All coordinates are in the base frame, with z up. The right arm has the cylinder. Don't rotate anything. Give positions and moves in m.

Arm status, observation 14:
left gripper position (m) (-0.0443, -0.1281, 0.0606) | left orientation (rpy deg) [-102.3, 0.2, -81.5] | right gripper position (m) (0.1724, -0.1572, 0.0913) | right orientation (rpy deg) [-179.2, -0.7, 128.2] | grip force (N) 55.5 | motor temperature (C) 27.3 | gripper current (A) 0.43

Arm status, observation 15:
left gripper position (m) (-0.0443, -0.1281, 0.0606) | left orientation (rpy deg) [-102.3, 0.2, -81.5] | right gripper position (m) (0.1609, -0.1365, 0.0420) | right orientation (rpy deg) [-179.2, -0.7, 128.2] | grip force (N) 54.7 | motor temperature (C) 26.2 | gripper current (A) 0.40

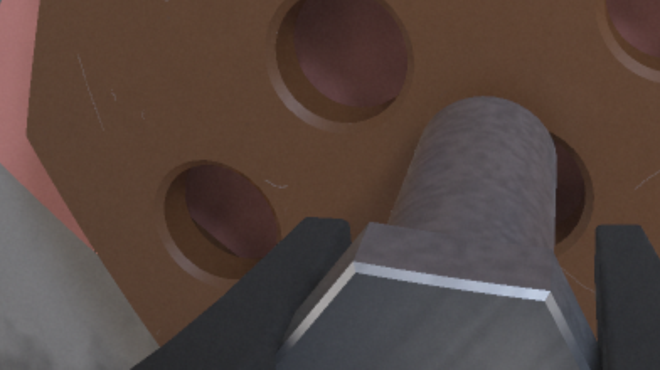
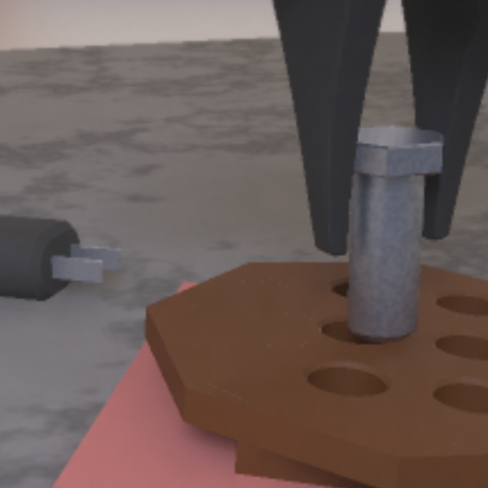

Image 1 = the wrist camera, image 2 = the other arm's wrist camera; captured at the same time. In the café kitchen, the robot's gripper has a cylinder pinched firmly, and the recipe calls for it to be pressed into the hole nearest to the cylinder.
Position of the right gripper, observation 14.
(0.1724, -0.1572, 0.0913)
